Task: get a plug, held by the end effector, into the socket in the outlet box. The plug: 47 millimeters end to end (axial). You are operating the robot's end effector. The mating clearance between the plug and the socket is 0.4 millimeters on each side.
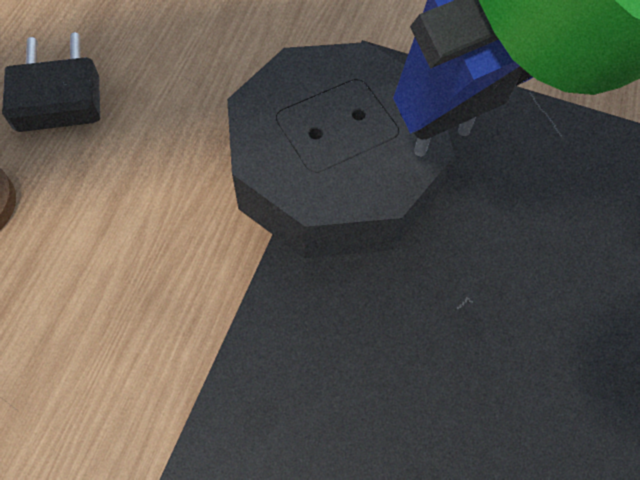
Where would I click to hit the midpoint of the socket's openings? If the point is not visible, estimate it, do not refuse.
x=337, y=123
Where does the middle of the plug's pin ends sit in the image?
x=441, y=141
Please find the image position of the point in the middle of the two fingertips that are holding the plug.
x=461, y=90
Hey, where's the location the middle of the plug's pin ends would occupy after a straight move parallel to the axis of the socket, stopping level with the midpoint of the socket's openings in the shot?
x=437, y=155
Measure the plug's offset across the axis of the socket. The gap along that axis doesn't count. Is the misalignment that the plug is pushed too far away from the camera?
No
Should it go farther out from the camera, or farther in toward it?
Farther out from the camera, 5 mm.
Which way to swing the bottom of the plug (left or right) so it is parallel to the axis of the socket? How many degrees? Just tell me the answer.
0.0°
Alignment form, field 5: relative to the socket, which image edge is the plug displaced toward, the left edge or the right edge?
Right edge
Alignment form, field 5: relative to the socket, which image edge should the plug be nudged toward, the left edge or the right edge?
Left edge
